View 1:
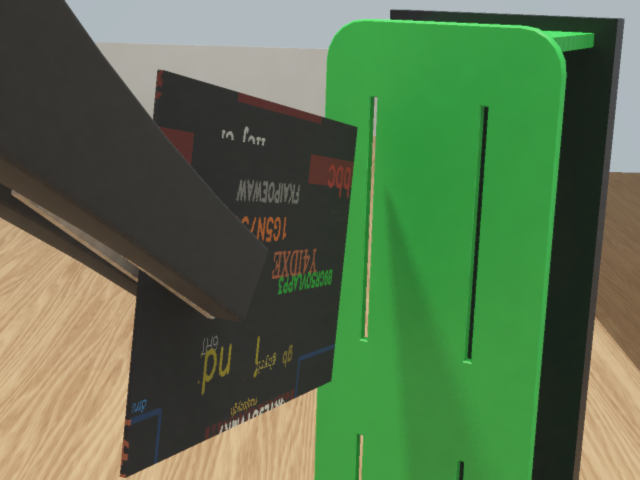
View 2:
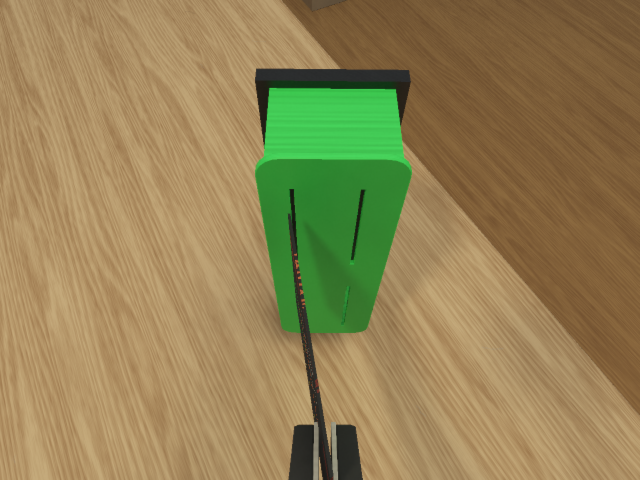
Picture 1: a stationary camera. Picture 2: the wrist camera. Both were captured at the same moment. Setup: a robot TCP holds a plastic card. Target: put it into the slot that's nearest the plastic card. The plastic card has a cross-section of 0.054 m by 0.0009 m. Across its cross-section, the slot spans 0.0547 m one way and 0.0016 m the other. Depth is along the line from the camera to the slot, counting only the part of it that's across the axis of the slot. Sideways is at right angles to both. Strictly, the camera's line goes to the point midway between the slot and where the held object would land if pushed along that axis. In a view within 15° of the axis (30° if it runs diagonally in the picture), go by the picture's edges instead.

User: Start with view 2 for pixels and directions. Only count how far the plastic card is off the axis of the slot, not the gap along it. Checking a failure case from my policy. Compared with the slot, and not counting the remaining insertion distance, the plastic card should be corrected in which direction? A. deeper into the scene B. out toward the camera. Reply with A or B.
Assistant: B

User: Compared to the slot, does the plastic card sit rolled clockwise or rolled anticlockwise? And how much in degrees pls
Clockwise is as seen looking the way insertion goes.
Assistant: anticlockwise, 0.7°

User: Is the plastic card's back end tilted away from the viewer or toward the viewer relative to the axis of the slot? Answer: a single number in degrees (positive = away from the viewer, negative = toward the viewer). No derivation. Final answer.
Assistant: -12.3

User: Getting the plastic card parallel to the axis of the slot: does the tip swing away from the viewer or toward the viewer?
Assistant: toward

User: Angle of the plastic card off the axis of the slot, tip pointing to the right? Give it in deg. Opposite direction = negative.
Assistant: -8.3
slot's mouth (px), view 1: (368, 222)
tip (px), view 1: (342, 254)
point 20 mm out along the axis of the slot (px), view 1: (324, 240)
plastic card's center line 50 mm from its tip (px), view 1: (249, 264)
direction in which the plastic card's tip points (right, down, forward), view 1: [0.33, -0.02, 0.94]
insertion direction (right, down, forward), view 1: [0.49, -0.20, 0.85]
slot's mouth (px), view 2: (294, 231)
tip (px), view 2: (293, 262)
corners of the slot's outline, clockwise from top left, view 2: (289, 190), (293, 190), (298, 263), (294, 262)
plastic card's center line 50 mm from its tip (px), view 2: (311, 380)
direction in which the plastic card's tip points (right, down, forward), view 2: [-0.16, -0.73, 0.67]
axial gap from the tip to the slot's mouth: 11 mm
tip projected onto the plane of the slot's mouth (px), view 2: (294, 237)
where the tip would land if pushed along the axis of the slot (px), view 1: (366, 243)

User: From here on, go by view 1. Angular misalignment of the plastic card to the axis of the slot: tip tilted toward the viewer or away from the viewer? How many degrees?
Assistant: away, 13.6°

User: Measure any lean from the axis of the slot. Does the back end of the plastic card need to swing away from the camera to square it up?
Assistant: Yes
